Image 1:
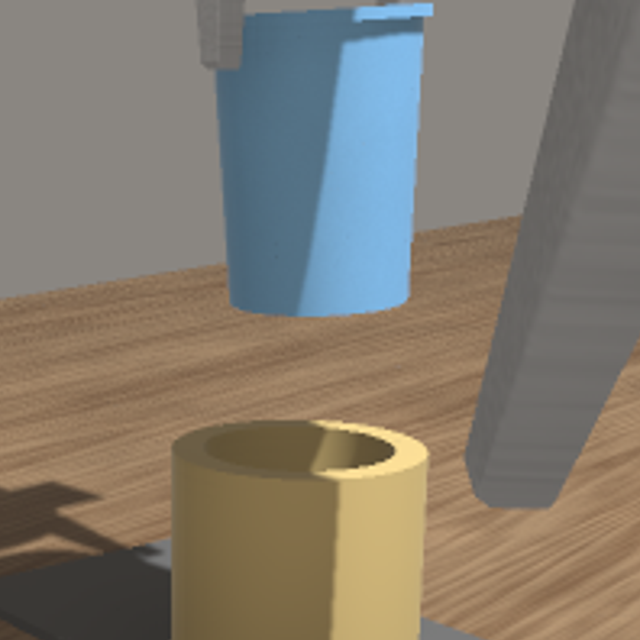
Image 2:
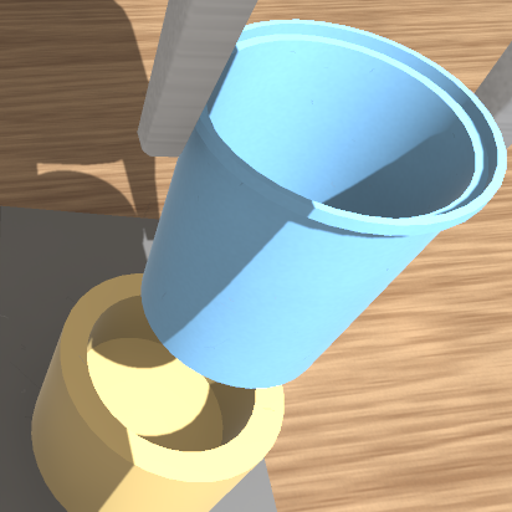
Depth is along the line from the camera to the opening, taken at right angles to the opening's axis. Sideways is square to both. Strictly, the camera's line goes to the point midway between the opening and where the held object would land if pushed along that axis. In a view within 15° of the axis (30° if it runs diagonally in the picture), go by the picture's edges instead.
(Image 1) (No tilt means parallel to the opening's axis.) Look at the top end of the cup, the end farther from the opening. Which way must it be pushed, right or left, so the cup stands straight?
Right
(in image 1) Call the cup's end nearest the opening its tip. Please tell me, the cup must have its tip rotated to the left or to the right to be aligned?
To the left.
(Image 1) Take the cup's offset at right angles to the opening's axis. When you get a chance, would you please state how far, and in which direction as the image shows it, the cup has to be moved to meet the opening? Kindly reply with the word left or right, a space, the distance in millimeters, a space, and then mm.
left 2.8 mm
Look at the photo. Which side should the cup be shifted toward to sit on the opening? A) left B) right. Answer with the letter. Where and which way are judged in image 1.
A
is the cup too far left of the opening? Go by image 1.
no
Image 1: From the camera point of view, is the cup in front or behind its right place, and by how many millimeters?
Behind, 1.0 mm
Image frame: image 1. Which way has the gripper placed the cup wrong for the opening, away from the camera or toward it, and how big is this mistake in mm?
Away from the camera, 1.0 mm.
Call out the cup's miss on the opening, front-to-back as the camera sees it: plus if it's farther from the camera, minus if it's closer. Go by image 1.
+1.0 mm
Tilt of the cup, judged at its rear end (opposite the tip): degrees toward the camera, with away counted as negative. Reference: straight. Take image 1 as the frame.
2°
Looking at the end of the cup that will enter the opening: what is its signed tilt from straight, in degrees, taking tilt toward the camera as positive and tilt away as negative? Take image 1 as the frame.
-2°
